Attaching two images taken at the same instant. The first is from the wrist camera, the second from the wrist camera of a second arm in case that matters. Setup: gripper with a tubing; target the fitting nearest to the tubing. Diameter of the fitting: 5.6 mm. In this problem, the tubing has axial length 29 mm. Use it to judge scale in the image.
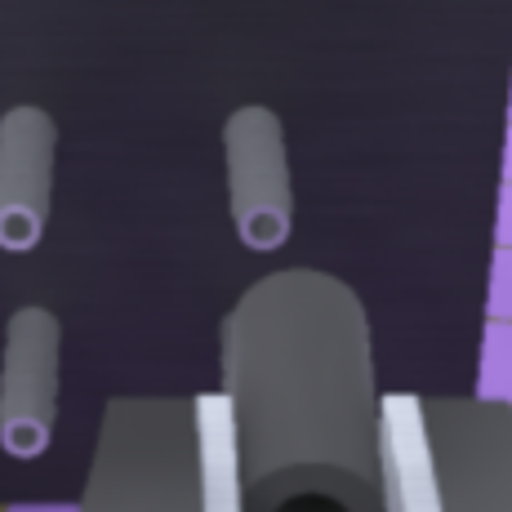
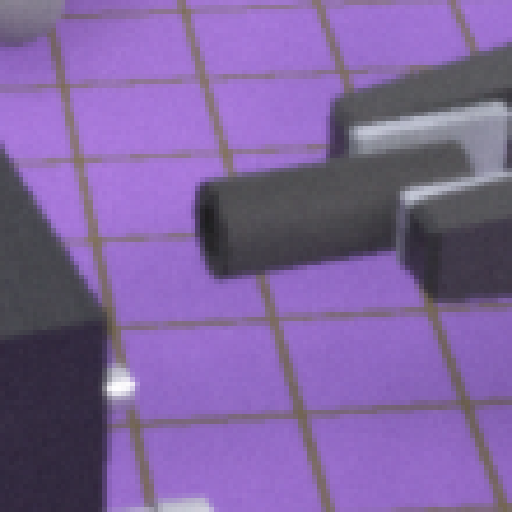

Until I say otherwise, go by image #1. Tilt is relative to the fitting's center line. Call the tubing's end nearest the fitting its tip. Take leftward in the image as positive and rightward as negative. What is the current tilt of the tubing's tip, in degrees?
-2°

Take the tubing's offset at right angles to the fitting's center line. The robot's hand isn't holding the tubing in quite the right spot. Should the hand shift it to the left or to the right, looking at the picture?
It should shift it to the left.
